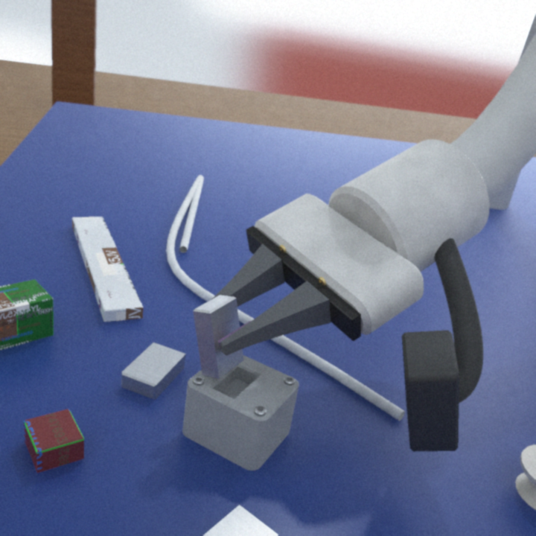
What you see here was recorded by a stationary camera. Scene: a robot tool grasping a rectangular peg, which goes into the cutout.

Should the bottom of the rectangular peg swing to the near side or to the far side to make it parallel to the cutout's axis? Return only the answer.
far side
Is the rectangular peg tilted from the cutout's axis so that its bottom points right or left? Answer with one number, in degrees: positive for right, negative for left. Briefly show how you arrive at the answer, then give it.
Bottom at [223, 369]
30 mm back along its center line: [216, 315]
If it were straight, that would be at [230, 320]
The difference has a component of 14.5 px left
At about 1.98 px/mm, that's 14.5 / 1.98 = 7.3 mm
Its rear end leans asin(7.3 / 30) = 14° that way, so its bottom points right
Answer: 14
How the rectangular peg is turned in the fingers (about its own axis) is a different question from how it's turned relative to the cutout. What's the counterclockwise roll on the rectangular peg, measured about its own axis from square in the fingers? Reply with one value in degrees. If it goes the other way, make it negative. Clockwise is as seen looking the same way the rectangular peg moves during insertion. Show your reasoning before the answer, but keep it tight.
Across its bottom, its midline runs from [216, 367] to [230, 370]
Square in the fingers, that would run from [219, 366] to [228, 371]
So it's rolled about 22° counterclockwise
Answer: 22
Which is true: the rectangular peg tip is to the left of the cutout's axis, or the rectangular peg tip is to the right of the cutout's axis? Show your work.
Bottom at [223, 369], cutout at [236, 380]
Gap along the axis ≈ 4.4 mm
Pushed straight in, it lands at [222, 375]
Its miss has a component of 14.2 px left
Scale that way ≈ 1.9 px/mm
Offset = 14.2 / 1.9 = 7.5 mm
Answer: left
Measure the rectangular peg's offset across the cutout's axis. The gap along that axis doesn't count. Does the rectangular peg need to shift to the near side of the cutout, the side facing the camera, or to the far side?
near
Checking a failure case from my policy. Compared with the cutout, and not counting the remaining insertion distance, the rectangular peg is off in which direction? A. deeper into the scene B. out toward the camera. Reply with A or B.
A
